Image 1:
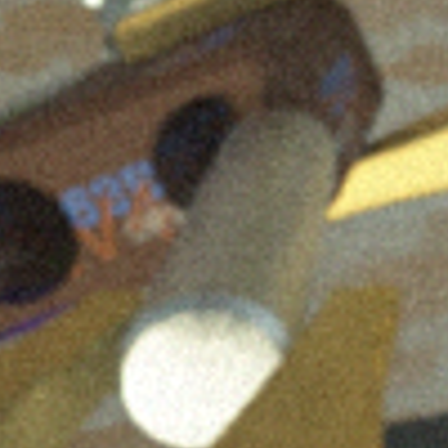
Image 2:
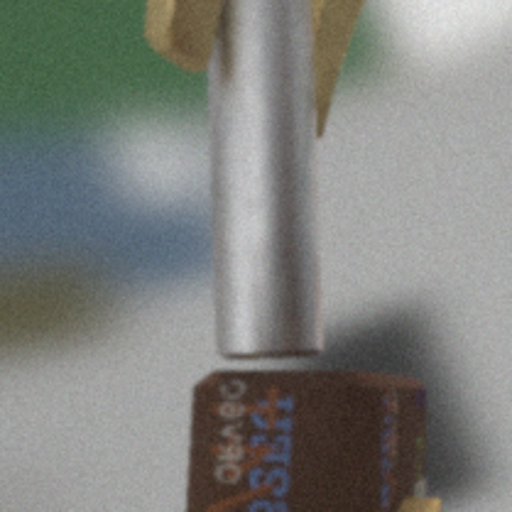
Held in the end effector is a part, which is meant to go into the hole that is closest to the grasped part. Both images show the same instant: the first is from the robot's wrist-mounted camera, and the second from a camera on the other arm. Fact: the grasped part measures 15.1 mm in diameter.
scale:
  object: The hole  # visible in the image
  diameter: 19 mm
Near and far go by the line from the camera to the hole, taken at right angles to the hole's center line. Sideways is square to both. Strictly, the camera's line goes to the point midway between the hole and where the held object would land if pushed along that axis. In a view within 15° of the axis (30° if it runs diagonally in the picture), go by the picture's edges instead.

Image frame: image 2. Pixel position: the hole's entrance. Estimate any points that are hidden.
(305, 372)
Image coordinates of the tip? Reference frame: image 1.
(280, 158)
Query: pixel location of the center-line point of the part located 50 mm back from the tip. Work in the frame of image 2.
(261, 36)
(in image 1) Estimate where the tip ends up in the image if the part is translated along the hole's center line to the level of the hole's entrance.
(283, 153)
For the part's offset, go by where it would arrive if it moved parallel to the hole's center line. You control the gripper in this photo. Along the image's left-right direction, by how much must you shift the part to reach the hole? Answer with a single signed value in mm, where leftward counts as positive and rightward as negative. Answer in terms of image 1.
+8 mm
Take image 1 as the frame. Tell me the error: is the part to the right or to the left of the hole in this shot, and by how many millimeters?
To the right, 8 millimeters
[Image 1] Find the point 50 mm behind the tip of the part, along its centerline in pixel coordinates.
(220, 334)
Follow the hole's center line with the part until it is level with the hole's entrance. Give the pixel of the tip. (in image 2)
(271, 371)
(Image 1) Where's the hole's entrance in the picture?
(222, 158)
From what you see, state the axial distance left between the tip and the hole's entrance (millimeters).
2 mm
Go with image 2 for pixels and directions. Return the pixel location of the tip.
(271, 357)
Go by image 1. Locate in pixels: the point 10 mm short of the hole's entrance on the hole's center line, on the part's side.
(201, 184)
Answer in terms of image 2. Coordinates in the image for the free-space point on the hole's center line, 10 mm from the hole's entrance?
(307, 313)
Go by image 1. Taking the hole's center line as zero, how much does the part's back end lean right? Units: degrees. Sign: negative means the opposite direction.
6
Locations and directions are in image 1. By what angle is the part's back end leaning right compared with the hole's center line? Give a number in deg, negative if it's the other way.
6
